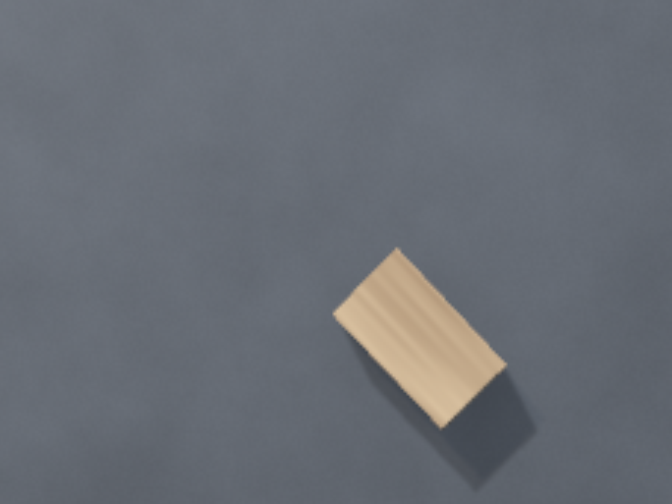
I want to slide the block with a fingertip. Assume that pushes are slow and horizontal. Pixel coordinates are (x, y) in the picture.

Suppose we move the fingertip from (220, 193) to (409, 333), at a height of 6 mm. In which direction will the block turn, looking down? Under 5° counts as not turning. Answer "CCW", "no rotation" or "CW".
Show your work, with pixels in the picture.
In the picture, it goes mostly right.
The center of mass is at (420, 341).
The push's line passes through the center of mass.
Pushing right, through the center of mass, slides it with almost no turn.
Answer: no rotation
